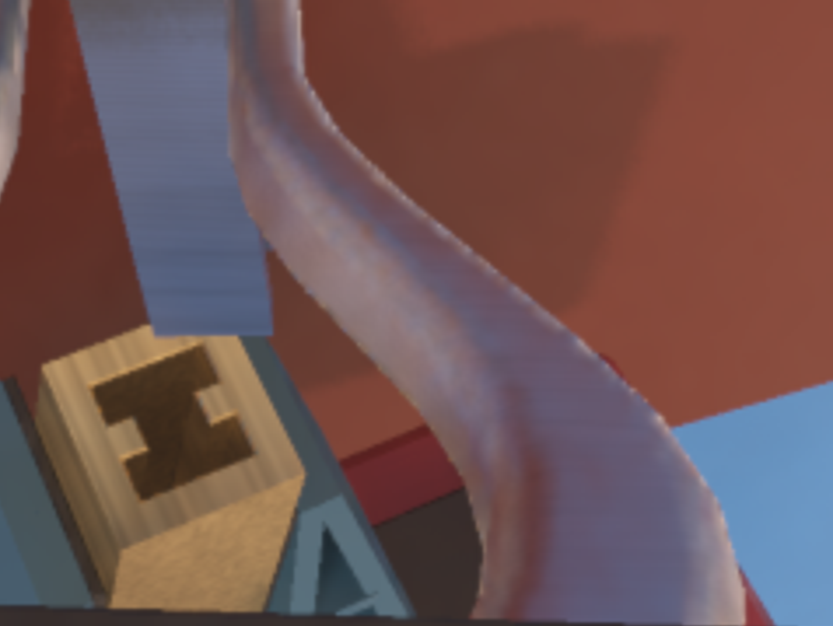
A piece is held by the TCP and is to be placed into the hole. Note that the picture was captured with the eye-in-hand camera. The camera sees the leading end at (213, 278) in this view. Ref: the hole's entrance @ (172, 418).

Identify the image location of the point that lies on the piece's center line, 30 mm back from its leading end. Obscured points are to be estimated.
(170, 52)

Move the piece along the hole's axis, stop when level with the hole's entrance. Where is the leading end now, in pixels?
(185, 403)

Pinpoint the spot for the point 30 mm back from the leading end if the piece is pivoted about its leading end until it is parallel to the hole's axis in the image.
(271, 13)

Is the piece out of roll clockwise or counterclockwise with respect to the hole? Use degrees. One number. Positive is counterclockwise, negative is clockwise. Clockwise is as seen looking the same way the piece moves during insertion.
-26

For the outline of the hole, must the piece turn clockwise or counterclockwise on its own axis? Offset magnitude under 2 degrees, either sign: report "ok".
counterclockwise

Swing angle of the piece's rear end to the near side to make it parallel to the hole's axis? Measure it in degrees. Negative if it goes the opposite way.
-7

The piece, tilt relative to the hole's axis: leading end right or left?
right

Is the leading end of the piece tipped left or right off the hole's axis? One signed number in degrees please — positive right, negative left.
+10

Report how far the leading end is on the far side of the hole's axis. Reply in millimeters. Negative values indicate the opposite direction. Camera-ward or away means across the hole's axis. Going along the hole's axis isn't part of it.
+1.3

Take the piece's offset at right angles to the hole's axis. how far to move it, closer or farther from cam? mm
closer, 1.3 mm
